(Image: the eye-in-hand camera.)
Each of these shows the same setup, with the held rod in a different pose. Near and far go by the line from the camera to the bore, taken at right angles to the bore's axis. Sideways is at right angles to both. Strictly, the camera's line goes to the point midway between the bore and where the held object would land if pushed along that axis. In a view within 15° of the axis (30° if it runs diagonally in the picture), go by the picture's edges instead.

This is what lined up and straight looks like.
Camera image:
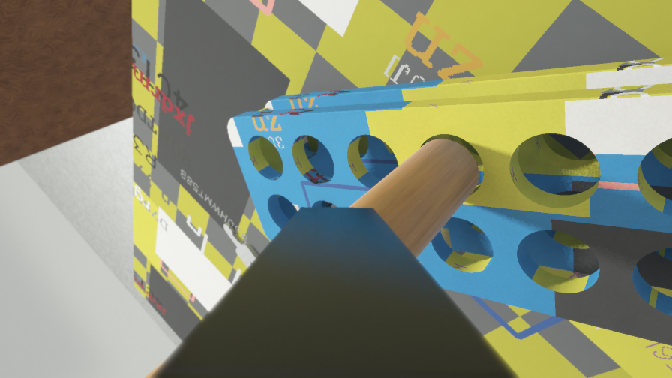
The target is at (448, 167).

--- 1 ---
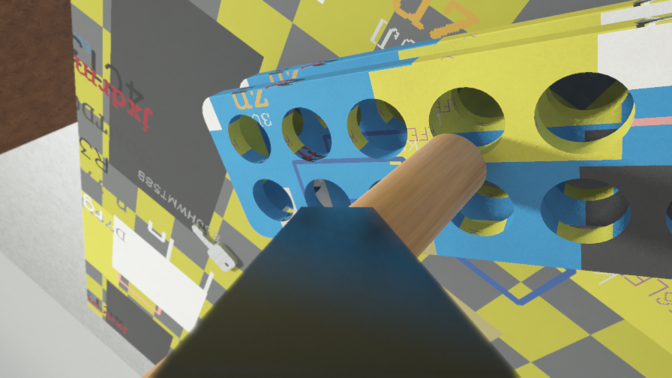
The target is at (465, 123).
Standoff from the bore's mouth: 4.5 mm

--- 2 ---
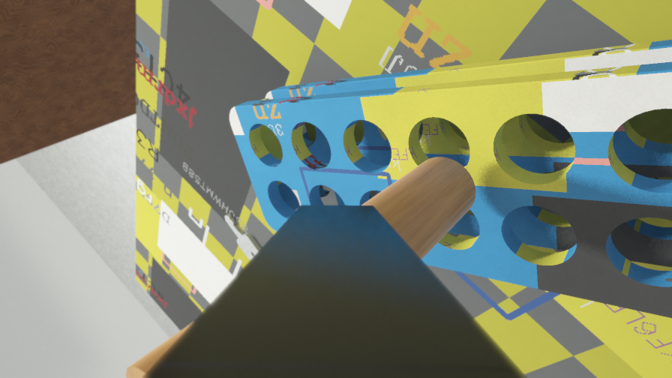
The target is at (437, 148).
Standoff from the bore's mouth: 10.2 mm
